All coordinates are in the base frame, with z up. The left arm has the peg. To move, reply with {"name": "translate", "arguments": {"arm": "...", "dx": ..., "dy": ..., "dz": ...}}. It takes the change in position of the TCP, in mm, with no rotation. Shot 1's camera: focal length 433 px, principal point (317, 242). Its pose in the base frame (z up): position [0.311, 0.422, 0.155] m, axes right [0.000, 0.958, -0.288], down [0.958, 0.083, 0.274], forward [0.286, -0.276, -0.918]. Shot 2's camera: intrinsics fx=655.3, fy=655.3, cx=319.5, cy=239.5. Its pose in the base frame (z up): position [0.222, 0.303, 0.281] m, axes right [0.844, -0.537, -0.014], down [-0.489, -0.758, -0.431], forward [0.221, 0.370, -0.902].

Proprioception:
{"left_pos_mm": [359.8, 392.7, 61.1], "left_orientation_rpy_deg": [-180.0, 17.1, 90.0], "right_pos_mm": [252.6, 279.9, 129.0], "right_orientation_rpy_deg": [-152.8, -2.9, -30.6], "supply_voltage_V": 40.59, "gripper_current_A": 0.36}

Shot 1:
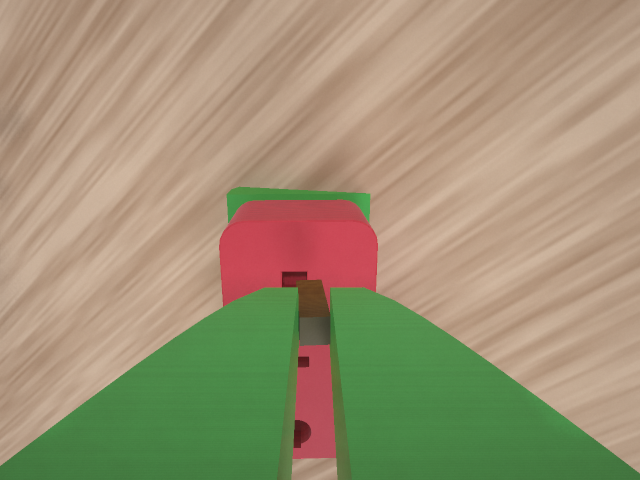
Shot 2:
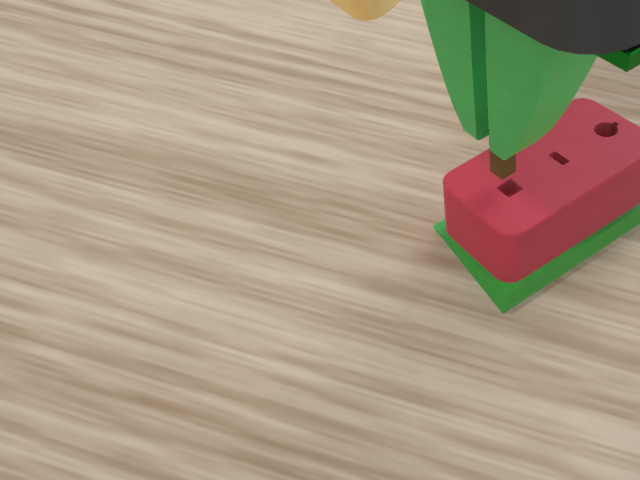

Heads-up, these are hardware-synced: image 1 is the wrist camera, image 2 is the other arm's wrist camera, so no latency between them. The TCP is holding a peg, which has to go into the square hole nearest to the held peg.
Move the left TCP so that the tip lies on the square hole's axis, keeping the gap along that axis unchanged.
{"name": "translate", "arguments": {"arm": "left", "dx": 0.1, "dy": -4.0, "dz": 1.4}}
